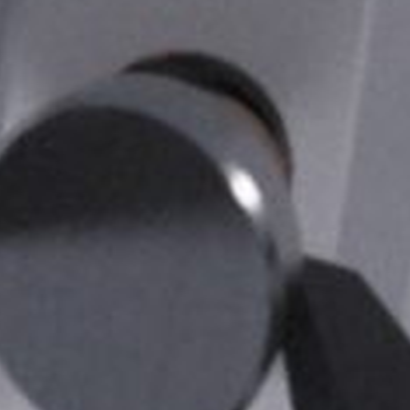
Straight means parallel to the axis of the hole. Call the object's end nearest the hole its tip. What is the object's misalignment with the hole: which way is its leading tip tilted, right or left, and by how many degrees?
Right, 19 degrees

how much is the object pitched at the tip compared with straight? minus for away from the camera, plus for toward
-9°

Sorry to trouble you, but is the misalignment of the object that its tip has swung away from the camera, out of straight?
Yes

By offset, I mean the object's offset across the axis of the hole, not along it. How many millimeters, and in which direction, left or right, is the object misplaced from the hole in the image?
2 mm, right

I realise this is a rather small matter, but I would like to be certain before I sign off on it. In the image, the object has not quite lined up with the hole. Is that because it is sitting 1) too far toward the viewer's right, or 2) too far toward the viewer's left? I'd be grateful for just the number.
1

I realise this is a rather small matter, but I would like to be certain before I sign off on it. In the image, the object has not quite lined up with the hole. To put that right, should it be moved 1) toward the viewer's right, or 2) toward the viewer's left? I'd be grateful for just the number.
2
